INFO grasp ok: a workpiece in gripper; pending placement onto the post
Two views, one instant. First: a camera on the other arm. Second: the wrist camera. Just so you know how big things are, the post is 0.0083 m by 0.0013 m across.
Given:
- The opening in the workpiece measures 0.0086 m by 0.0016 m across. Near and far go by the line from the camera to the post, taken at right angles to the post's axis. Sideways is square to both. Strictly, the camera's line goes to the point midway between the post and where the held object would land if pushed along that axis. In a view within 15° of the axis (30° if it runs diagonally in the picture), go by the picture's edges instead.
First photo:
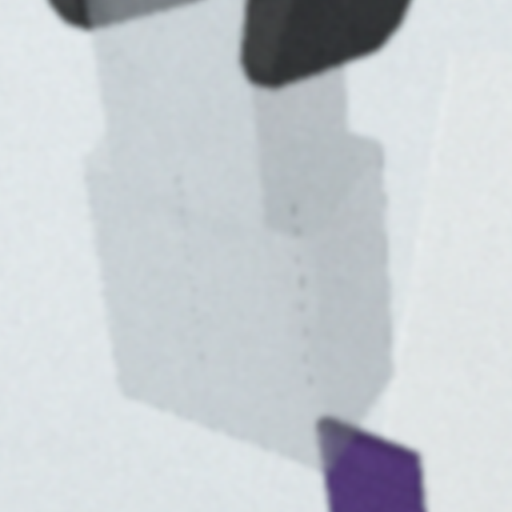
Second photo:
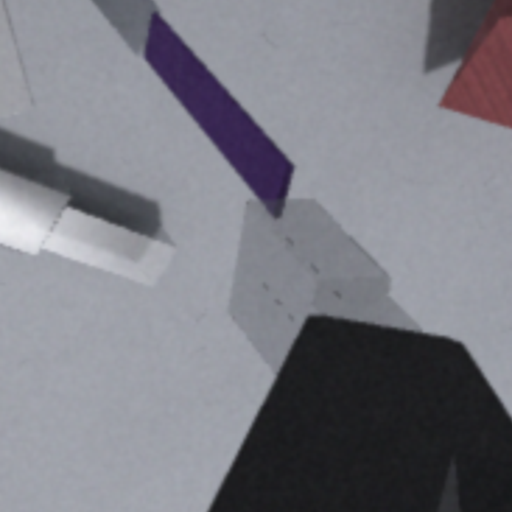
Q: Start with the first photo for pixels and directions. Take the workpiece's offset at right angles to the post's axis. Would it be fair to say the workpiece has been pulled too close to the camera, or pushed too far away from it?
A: pushed
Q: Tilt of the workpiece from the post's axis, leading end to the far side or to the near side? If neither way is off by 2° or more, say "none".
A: none
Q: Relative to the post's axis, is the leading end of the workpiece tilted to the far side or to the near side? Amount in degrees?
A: Far side, 1°
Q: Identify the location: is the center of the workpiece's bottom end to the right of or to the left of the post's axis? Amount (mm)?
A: Left, 7.2 mm
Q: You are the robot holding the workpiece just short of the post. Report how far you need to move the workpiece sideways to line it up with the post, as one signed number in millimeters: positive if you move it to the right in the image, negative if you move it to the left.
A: +7.2 mm
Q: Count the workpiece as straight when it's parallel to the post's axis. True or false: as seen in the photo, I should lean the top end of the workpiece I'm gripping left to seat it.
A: True
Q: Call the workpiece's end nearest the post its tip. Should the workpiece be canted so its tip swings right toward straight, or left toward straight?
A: Right
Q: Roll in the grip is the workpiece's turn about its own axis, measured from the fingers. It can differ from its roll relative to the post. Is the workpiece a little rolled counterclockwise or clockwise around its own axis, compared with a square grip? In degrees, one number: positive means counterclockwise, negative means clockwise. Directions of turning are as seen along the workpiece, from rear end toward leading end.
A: 0
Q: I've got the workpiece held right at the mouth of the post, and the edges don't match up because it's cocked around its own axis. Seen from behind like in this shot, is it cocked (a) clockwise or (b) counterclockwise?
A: b
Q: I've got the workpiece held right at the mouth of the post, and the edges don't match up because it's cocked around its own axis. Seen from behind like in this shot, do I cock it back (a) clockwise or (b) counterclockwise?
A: a
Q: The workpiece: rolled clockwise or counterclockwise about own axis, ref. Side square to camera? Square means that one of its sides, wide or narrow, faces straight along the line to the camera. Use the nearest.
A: Clockwise
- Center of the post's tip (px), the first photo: [368, 439]
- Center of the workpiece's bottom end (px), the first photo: [256, 383]
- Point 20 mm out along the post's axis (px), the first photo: [341, 227]
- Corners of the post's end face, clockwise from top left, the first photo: [323, 413], [423, 452], [414, 466], [313, 426]
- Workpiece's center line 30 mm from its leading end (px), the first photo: [222, 56]
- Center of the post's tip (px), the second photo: [283, 191]
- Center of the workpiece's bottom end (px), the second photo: [270, 256]
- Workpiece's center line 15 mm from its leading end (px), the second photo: [318, 311]
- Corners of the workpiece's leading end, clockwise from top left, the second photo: [245, 199], [316, 197], [294, 309], [226, 314]
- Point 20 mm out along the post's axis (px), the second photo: [349, 269]
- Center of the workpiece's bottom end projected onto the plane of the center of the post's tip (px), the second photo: [267, 251]
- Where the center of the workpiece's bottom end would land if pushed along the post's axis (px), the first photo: [257, 395]
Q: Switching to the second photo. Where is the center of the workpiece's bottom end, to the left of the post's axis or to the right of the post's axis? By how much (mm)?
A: Left, 6.7 mm
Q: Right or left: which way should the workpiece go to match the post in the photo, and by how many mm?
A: Right, 6.7 mm
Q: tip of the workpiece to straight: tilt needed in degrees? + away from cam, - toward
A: -2°
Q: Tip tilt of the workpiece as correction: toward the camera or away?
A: As correction, the tip should be tilted 2° toward the camera.
